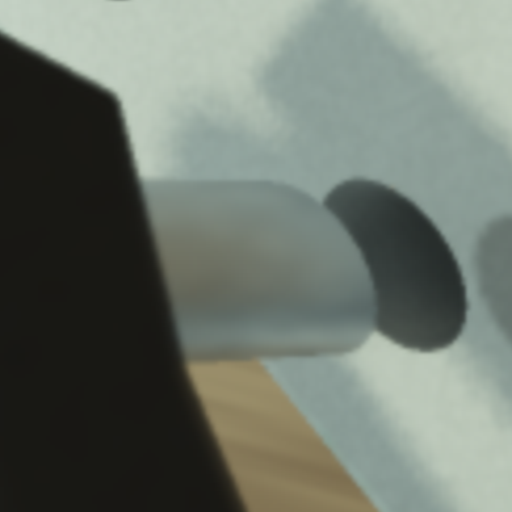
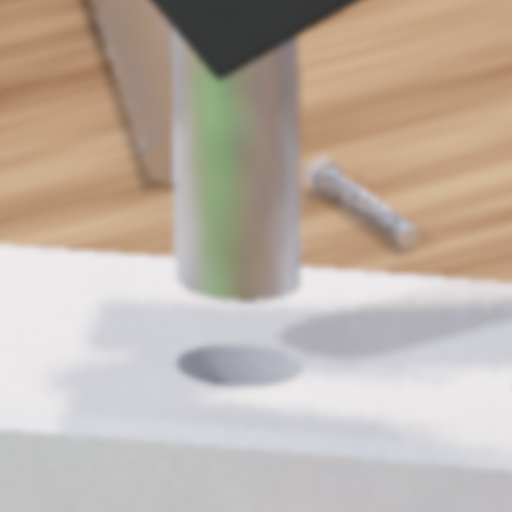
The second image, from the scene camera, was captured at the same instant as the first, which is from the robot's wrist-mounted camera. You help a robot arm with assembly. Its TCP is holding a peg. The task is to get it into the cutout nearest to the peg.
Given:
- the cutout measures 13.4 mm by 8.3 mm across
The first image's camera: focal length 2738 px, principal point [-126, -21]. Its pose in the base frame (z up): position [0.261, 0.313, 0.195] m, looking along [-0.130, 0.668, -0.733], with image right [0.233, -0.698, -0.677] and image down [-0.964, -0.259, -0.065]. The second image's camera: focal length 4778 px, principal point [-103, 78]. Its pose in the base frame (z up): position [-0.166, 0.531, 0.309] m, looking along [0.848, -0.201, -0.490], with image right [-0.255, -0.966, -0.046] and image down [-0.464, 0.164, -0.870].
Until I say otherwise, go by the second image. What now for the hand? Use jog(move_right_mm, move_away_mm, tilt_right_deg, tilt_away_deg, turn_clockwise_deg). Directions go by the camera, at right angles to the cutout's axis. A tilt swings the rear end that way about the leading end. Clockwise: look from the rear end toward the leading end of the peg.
jog(0.0, 0.0, 0, 0, 0)
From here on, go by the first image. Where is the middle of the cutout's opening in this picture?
[391, 264]
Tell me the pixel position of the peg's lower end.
[303, 266]
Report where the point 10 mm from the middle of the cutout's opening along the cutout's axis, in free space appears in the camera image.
[304, 266]
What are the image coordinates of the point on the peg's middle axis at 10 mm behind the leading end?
[208, 268]
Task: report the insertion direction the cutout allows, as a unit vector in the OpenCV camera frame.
[0.68, 0.07, 0.73]
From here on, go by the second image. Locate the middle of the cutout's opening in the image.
[239, 365]
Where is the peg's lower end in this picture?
[238, 281]
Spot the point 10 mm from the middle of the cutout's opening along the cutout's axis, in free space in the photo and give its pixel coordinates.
[238, 283]
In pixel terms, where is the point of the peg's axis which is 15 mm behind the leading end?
[237, 154]
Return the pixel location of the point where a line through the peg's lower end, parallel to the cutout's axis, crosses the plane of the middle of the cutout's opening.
[239, 365]
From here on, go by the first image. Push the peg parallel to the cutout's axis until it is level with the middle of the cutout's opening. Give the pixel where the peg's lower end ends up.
[391, 264]
